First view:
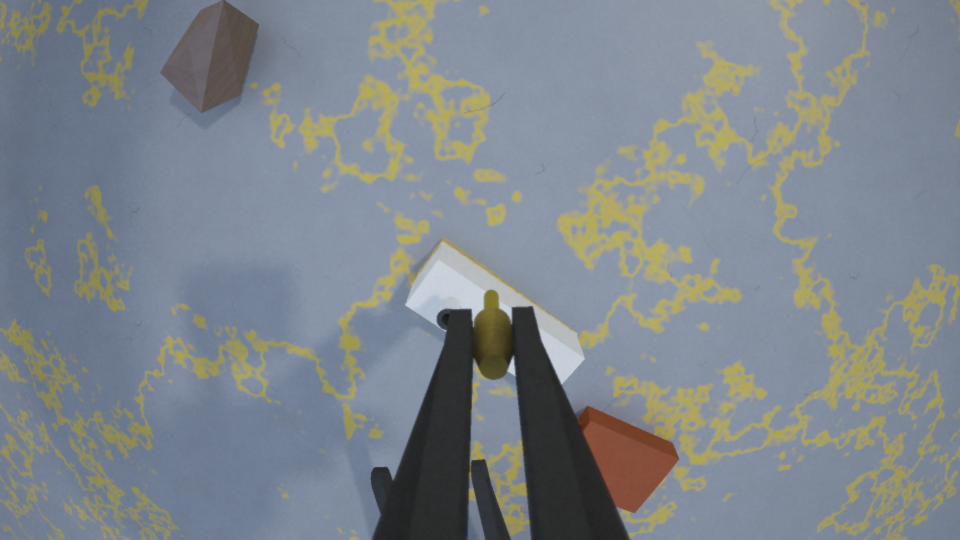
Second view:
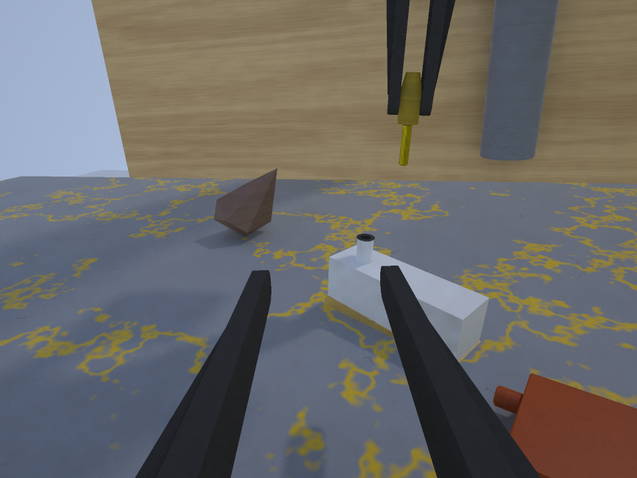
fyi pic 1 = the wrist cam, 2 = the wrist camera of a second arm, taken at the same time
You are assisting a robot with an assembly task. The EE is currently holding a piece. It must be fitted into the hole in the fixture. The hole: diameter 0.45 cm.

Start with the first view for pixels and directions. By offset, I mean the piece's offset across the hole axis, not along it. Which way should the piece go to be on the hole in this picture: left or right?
left

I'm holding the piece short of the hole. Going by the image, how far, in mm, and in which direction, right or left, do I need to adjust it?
12.0 mm, left

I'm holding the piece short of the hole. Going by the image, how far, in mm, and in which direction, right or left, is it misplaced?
12.0 mm, right

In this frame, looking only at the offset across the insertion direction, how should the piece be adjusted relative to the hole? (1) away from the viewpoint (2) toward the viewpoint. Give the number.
1

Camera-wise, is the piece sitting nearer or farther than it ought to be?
nearer
